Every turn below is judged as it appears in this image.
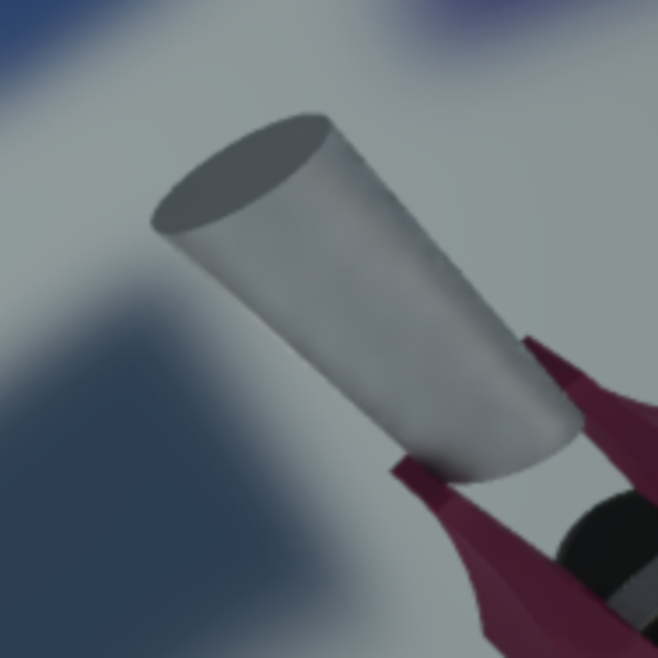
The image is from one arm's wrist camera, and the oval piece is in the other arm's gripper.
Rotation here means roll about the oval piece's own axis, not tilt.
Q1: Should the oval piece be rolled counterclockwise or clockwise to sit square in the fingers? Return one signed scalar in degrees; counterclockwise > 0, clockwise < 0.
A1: 25
